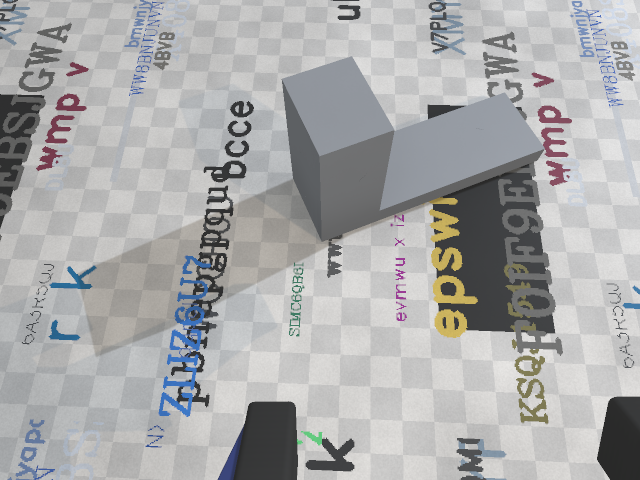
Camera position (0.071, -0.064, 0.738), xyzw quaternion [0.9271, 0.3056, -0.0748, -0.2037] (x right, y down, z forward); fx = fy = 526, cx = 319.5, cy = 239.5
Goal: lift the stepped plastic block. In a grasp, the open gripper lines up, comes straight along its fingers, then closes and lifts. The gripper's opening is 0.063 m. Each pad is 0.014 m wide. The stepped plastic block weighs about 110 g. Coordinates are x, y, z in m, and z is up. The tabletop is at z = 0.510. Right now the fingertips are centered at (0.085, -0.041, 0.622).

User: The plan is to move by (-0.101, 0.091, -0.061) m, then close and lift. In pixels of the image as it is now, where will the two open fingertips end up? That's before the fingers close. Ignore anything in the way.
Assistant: (248, 111) and (398, 108)

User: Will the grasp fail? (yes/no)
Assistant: no

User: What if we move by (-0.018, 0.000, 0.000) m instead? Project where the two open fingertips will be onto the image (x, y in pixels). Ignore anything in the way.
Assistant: (231, 381) and (523, 377)

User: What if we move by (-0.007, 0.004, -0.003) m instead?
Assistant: (284, 398) and (572, 394)

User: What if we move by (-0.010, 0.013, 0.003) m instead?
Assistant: (296, 352) and (589, 348)

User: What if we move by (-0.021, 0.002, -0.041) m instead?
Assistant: (251, 393) and (469, 390)

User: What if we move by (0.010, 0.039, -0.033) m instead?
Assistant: (413, 350) and (635, 346)

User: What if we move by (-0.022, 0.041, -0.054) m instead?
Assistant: (328, 303) and (514, 300)

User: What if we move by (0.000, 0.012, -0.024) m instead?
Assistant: (330, 401) and (577, 398)
